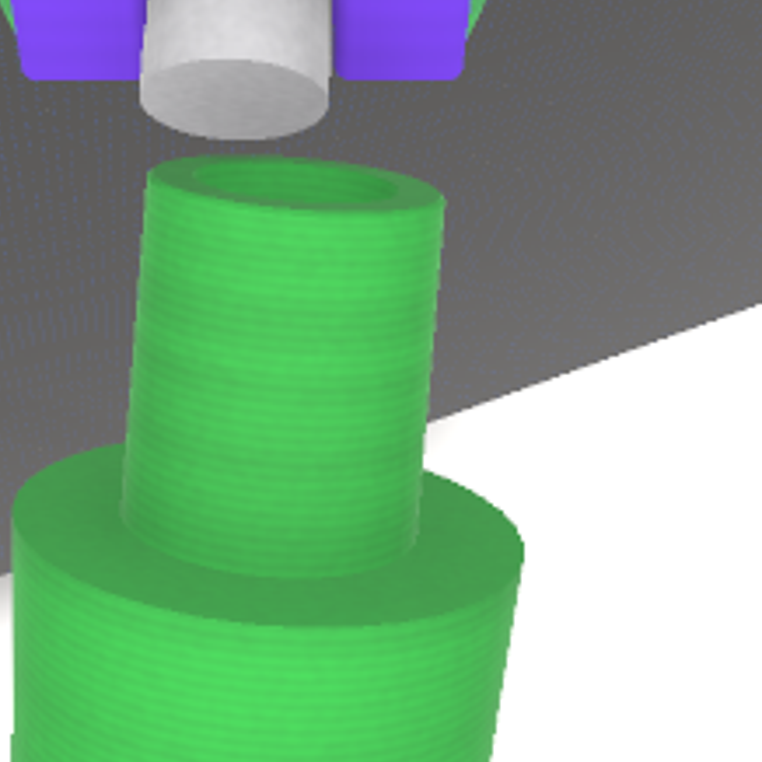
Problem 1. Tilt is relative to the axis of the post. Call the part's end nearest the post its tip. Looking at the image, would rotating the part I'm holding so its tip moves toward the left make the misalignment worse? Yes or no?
No
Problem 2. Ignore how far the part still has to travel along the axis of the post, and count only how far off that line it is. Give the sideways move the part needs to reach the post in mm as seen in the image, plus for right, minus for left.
-4 mm
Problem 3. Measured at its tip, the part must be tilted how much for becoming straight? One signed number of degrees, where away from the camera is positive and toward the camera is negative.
+33°
